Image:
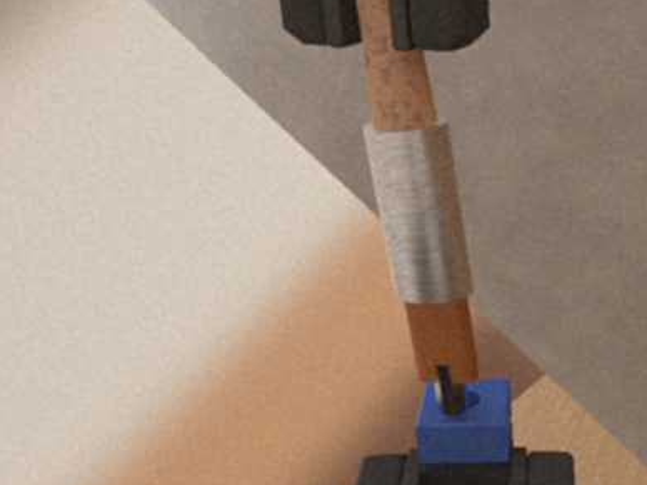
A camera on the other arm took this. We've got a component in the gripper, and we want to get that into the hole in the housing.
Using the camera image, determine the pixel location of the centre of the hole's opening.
(464, 399)
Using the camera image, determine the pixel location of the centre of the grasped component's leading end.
(454, 408)
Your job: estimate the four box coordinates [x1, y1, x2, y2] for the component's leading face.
[439, 399, 469, 416]
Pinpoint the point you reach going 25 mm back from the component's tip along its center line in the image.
(427, 251)
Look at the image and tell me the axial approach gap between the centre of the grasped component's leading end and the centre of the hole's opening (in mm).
1 mm
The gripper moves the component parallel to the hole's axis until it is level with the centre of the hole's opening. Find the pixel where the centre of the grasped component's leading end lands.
(455, 416)
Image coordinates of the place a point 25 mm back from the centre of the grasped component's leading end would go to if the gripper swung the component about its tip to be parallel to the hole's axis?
(442, 247)
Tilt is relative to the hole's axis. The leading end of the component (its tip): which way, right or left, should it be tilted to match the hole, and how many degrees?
Left, 5°
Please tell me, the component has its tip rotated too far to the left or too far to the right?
Too far to the right.
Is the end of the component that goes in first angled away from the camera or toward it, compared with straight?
away
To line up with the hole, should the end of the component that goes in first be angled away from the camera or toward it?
toward
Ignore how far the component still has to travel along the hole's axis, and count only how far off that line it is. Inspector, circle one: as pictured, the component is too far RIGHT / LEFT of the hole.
Left
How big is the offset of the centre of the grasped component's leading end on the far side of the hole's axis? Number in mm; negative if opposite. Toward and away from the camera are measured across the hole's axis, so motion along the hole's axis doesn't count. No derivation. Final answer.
-4
